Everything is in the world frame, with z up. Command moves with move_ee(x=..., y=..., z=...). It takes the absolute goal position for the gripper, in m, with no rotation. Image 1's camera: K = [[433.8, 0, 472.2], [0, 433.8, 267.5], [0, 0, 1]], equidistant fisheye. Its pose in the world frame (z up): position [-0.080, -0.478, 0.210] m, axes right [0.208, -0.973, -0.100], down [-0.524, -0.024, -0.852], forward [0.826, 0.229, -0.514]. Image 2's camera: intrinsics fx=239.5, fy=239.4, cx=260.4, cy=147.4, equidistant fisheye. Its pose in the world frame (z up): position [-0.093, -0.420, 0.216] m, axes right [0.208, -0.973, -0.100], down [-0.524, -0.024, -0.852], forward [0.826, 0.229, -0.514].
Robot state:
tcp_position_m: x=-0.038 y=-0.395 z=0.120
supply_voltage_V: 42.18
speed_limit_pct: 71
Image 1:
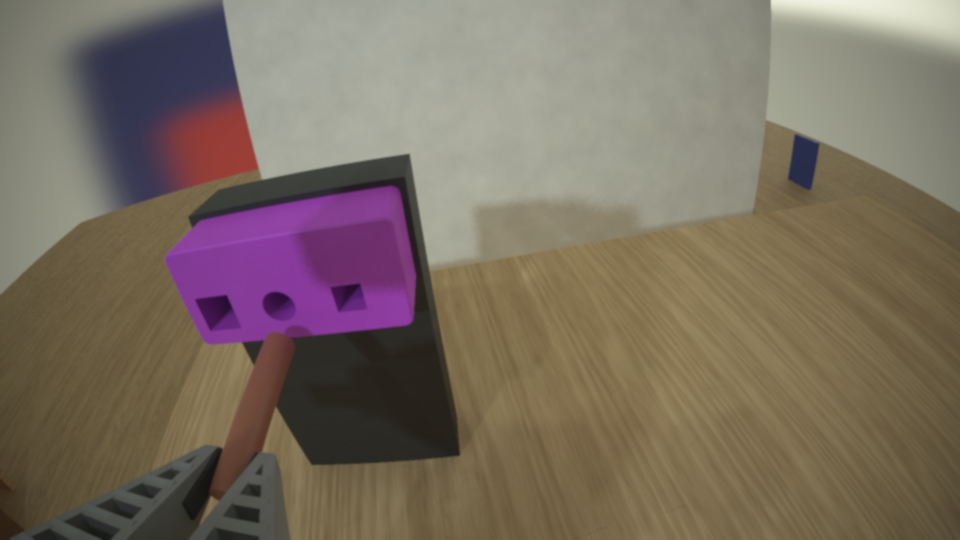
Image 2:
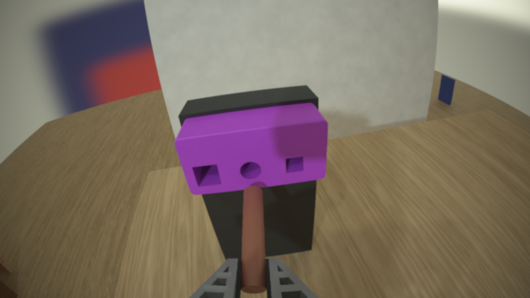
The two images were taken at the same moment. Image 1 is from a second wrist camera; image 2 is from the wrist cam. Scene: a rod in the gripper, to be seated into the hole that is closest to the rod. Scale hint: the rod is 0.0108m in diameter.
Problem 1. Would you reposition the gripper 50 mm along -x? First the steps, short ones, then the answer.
Now at x=-0.038 y=-0.395 z=0.120
Move by x=-0.050 y=0.000 z=0.000
x: -0.038 - 0.050 = -0.088
y: -0.395 + 0.000 = -0.395
z: 0.120 + 0.000 = 0.120
=> move_ee(x=-0.088, y=-0.395, z=0.120)
